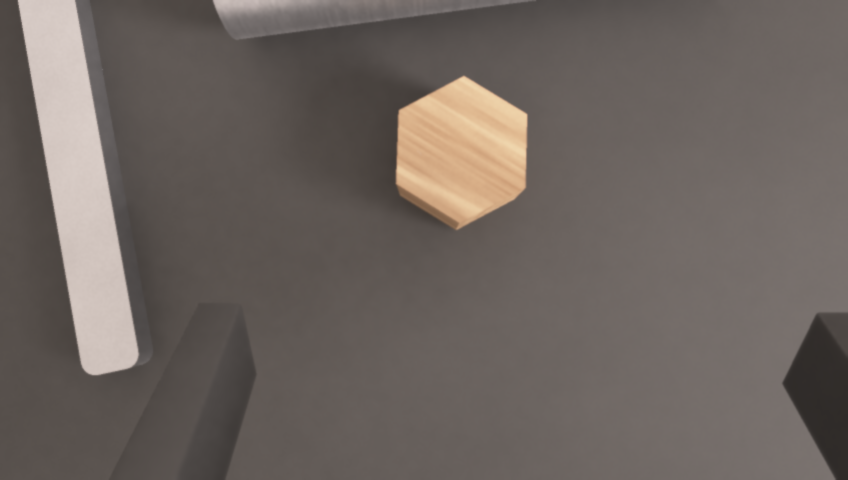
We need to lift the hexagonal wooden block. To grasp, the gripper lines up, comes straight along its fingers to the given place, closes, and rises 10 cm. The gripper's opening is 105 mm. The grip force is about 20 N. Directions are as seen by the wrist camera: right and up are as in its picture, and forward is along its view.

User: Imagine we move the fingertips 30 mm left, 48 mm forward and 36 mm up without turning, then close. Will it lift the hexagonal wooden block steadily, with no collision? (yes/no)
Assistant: yes
